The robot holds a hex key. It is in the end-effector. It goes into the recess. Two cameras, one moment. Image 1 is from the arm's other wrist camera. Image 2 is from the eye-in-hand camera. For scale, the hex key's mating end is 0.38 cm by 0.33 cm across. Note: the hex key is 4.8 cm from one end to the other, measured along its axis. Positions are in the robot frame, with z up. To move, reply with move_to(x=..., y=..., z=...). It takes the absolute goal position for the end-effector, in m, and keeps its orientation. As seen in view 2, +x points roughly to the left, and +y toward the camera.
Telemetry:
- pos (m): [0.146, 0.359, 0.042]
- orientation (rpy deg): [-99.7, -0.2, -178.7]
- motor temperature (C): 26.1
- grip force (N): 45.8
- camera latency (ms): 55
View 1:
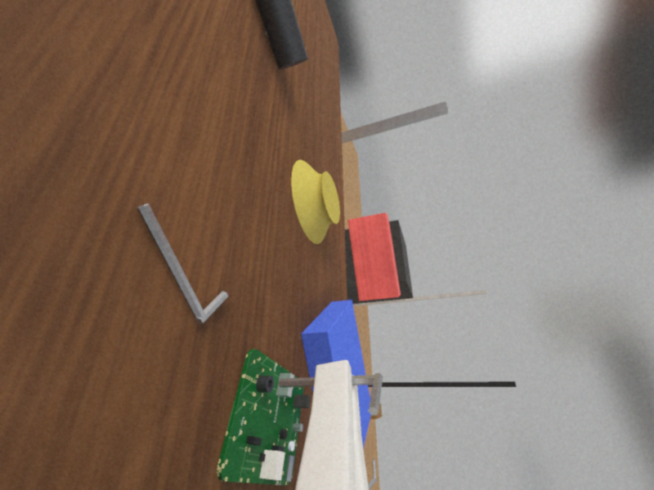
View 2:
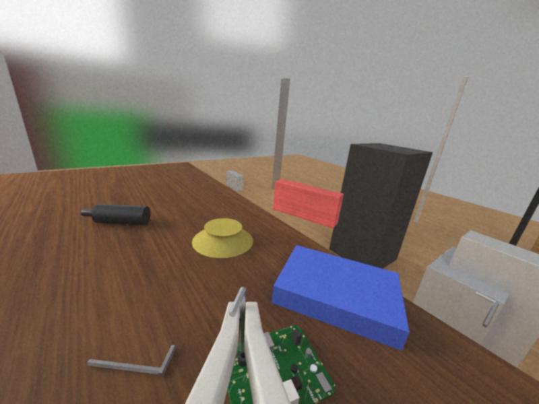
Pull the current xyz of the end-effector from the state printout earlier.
[0.146, 0.359, 0.042]
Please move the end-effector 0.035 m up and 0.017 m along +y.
move_to(x=0.146, y=0.376, z=0.077)
